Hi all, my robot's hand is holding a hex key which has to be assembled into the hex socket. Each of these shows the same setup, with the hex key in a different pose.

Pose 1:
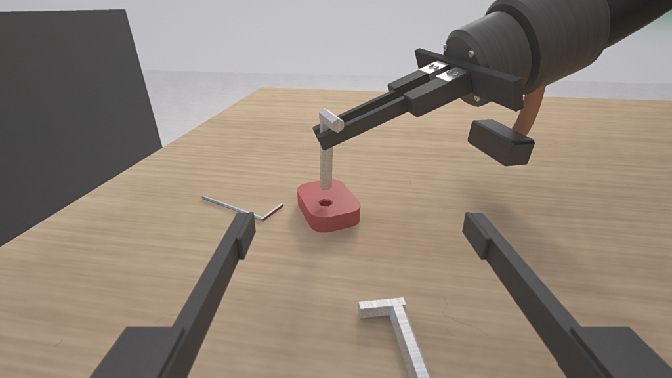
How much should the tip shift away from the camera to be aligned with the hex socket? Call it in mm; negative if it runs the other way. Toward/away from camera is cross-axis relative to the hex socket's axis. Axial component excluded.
-8.0
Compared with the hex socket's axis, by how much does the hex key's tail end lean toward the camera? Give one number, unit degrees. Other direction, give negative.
1
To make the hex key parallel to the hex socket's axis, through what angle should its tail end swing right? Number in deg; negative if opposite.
-2
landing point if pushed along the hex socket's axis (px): (326, 197)

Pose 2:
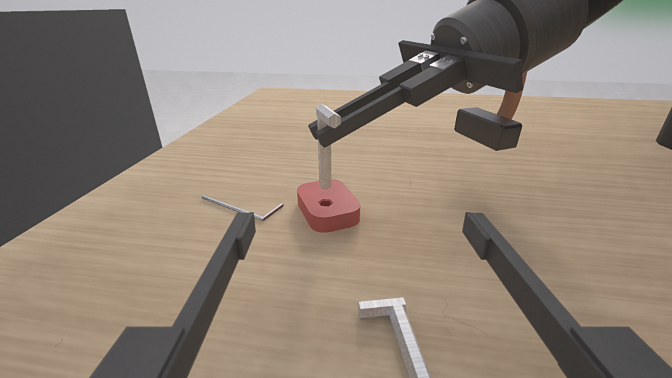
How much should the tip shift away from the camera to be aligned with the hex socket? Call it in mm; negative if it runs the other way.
0.0
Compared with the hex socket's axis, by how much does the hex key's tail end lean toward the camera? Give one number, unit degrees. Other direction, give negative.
0
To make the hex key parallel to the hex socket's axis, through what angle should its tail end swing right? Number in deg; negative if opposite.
0
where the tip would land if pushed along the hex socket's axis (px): (325, 202)

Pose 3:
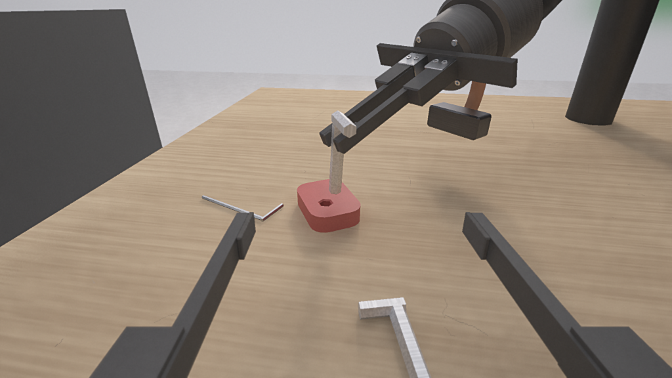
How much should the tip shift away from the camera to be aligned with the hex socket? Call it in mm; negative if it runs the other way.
2.0
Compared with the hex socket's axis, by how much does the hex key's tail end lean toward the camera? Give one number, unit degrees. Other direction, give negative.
3
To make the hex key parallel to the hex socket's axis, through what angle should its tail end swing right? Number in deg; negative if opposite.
-3
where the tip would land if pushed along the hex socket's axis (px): (334, 203)

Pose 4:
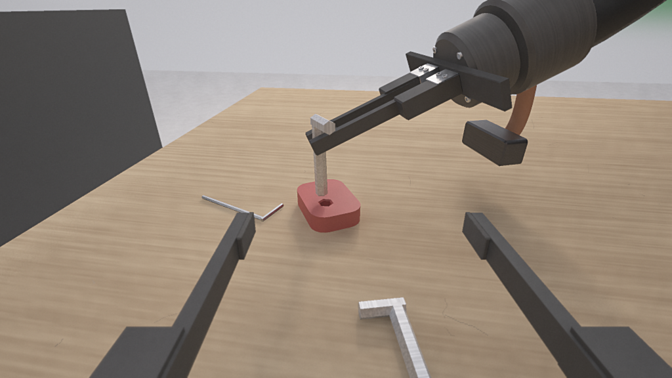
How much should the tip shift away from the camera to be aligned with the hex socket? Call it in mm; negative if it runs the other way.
-4.1
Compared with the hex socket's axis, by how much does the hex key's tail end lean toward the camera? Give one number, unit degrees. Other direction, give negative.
-4
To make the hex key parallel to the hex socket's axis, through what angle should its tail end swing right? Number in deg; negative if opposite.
1
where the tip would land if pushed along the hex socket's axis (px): (321, 200)

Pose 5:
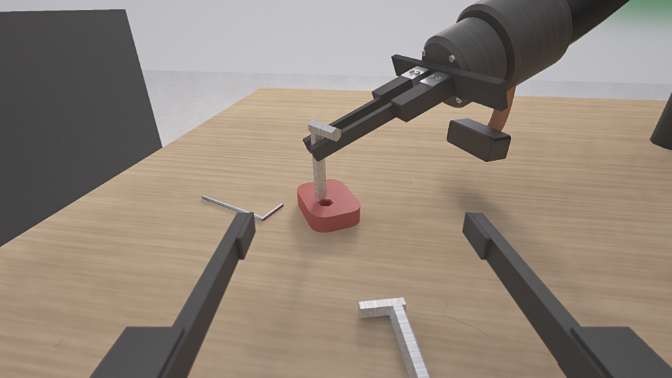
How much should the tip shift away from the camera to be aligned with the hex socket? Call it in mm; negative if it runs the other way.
-4.2
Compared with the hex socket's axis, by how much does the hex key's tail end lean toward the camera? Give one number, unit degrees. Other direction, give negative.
1
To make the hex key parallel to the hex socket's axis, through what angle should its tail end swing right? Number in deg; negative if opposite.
2
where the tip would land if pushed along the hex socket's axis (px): (321, 200)

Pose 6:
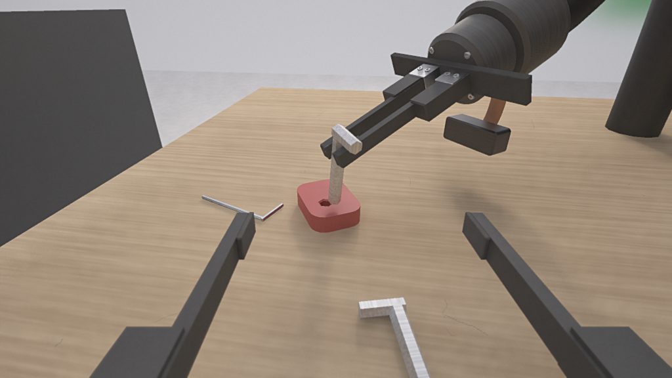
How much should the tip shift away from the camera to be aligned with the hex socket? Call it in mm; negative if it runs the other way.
6.5
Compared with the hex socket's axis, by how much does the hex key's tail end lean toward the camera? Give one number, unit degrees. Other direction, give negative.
8
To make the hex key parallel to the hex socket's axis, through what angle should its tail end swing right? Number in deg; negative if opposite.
-4
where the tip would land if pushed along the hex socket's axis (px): (334, 206)

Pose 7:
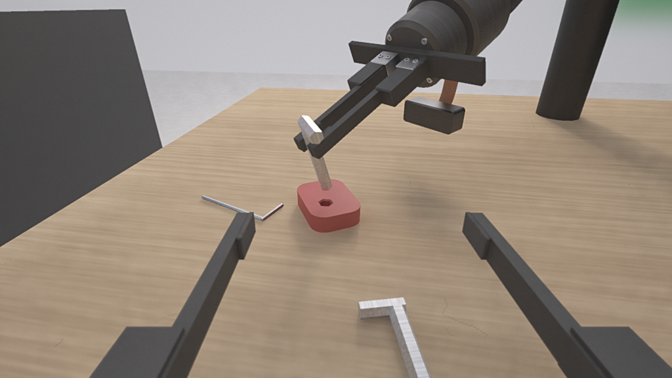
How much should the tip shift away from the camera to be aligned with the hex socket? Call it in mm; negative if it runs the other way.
-3.0
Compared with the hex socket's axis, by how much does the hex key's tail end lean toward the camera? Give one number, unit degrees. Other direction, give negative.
13
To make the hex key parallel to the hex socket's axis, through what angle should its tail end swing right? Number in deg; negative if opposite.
13
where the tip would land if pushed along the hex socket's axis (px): (327, 200)

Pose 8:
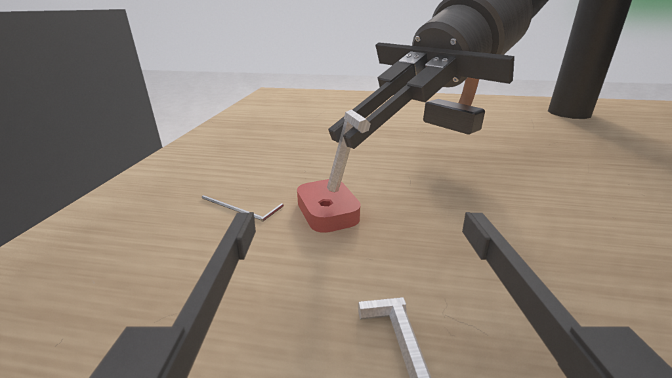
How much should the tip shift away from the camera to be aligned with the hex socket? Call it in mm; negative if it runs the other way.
-1.9
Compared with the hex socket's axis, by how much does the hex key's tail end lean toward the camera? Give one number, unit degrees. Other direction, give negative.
-6
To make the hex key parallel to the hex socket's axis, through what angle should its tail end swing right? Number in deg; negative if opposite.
-15
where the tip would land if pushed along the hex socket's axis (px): (332, 201)
